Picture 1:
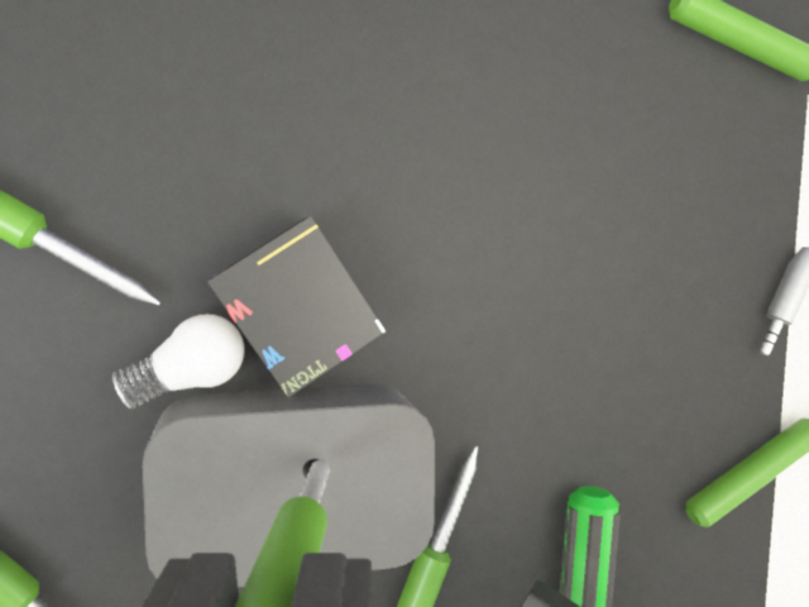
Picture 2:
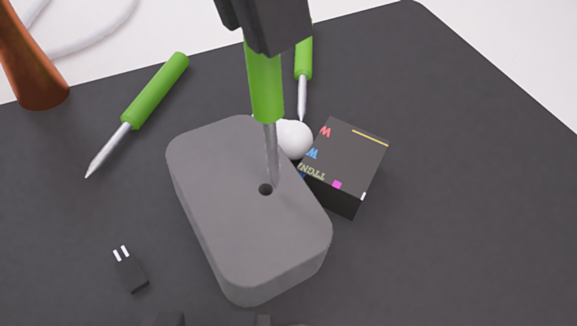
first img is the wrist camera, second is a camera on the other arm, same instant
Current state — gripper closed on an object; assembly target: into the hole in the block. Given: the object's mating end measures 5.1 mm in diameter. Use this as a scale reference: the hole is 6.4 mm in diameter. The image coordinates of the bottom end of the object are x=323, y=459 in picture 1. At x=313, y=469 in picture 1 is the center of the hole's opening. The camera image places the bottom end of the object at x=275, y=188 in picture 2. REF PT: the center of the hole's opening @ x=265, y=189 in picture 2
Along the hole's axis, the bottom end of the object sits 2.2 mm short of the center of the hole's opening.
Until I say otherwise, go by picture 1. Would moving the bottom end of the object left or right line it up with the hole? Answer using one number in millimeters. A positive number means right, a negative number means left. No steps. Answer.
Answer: -3.4
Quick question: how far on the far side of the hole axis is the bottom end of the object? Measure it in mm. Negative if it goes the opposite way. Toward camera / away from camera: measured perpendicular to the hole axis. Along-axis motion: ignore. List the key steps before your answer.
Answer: Picture 1: leading end at x=323, y=459, hole at x=313, y=469
Picture 2: leading end at x=275, y=188, hole at x=265, y=189
Let g be the gap along the axis, d the offset away from picture 1's camera, and s the offset to the right in picture 1
s ≈ 3.4 mm
In picture 1 it looks -1.6 mm out along the axis: 0.36 g + 0.93 d - 0.02 s = -1.6
In picture 2 it looks 0.8 mm out along the axis: 0.52 g - 0.64 d - 0.57 s = 0.8
Solving: g = 2.2 mm, d = -2.5 mm
So: -2.5
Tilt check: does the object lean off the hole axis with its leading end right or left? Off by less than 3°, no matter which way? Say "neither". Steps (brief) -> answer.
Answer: Leading end at x=323, y=459
50 mm back along its center line: x=292, y=546
If it were straight, that would be at x=354, y=541
The difference has a component of 60.0 px left
At about 5.13 px/mm, that's 60.0 / 5.13 = 11.7 mm
Its rear end leans asin(11.7 / 50) = 14° that way, so its leading end points right
So: Right
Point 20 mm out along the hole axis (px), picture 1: x=322, y=497
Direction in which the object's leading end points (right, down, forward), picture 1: [0.00, -0.10, 0.99]
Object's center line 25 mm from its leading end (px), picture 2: x=271, y=142
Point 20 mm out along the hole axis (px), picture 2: x=267, y=162
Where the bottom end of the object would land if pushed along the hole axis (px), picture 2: x=275, y=191
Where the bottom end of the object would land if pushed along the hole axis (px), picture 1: x=322, y=457
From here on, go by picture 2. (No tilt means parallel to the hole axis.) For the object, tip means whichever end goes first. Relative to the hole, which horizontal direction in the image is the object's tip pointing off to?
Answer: Right
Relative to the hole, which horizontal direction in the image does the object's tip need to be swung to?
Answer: Left
